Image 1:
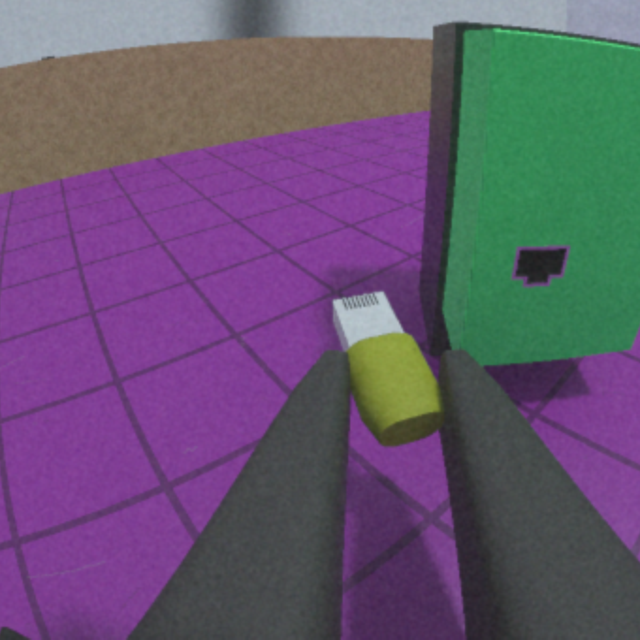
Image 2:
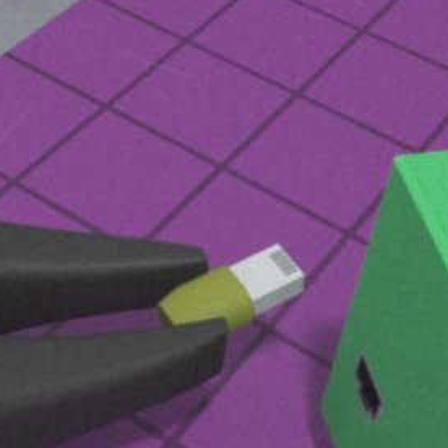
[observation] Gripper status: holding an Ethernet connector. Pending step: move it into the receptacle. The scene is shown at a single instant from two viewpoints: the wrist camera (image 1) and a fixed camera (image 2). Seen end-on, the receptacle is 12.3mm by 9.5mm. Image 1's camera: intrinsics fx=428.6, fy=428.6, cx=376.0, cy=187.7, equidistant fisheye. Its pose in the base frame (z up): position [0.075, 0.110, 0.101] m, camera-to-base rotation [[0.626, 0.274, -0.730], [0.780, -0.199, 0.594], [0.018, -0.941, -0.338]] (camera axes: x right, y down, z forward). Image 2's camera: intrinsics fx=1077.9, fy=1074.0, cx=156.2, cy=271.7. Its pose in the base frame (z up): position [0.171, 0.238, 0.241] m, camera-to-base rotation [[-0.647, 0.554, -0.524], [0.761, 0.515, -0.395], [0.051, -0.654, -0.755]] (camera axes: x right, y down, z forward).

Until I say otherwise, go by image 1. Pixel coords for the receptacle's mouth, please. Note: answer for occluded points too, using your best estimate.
x=541, y=262

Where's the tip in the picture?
x=357, y=306

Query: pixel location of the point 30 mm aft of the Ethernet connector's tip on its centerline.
x=404, y=411

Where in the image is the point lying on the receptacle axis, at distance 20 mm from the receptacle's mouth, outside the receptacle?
x=573, y=311

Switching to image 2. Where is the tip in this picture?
x=290, y=267

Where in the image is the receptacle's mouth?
x=368, y=387

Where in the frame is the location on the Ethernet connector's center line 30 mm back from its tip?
x=185, y=319

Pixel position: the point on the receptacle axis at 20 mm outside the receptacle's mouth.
x=278, y=400

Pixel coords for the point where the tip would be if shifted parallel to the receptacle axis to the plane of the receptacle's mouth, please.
x=304, y=265

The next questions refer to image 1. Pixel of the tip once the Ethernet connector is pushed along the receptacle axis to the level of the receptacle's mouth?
x=358, y=297

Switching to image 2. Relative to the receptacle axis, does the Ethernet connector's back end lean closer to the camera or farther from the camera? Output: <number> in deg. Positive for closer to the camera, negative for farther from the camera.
+5

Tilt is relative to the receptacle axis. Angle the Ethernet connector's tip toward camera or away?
toward

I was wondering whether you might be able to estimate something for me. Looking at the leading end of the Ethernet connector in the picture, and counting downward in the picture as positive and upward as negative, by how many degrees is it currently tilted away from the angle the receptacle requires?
-19°

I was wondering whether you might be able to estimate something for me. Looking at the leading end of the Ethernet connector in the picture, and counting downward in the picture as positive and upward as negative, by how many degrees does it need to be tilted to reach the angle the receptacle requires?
+19°

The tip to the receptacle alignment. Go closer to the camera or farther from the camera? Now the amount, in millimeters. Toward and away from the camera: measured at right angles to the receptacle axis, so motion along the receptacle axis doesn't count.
closer, 32.8 mm
